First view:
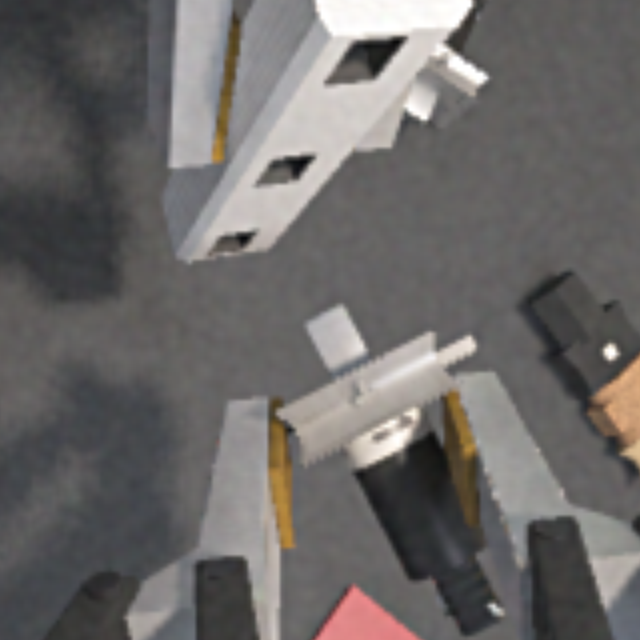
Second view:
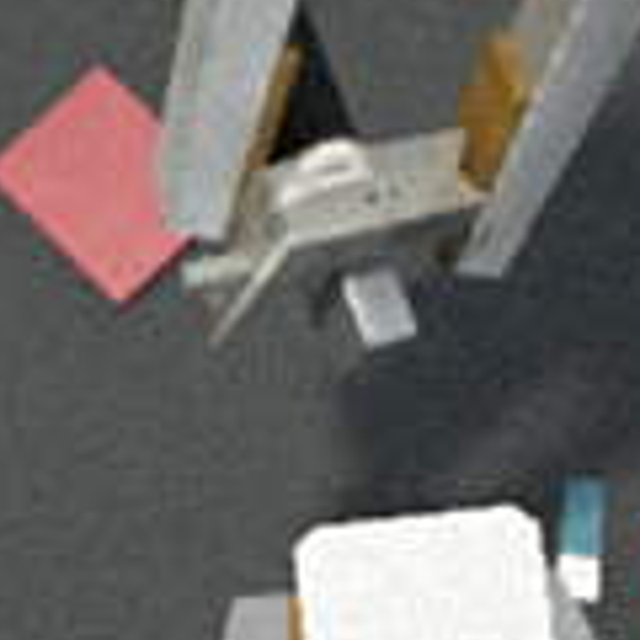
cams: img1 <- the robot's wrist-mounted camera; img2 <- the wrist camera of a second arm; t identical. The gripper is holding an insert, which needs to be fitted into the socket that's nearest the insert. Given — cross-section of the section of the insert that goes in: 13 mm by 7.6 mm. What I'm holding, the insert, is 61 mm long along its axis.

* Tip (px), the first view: (323, 316)
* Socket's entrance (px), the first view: (285, 170)
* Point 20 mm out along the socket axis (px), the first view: (312, 276)
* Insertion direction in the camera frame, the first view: [-0.25, -0.96, 0.09]
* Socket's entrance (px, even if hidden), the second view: (401, 561)
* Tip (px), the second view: (376, 356)
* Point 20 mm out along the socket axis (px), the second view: (384, 412)
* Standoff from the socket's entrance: 28 mm
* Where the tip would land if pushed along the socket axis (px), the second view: (400, 561)
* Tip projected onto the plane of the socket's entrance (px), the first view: (286, 170)
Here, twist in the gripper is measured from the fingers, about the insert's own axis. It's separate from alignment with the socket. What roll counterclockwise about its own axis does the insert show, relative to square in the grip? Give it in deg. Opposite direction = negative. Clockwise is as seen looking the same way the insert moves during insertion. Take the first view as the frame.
0
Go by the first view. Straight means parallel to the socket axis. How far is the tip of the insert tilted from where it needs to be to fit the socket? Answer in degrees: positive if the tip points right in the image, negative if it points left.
-13°
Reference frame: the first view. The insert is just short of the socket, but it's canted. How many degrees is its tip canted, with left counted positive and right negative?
+13°
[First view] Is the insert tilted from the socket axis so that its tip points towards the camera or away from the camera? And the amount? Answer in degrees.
Towards, 6°
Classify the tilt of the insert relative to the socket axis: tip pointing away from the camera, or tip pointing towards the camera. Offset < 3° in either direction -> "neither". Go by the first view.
Towards
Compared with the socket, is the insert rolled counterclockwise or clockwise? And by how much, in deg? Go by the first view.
Counterclockwise, 22°
